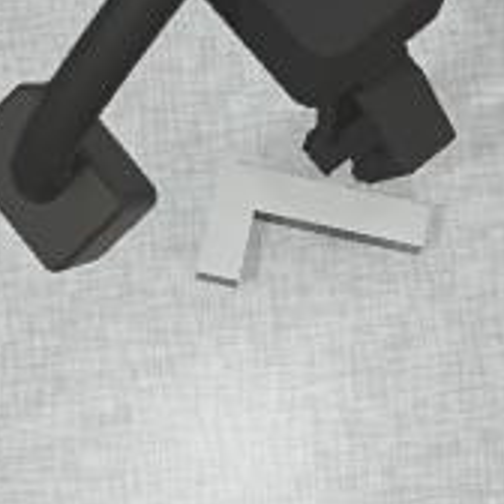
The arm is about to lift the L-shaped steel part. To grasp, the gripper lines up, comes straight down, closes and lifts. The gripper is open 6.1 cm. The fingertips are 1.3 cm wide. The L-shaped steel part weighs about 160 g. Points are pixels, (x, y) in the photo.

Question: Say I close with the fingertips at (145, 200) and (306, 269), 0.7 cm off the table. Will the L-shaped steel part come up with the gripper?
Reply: Yes
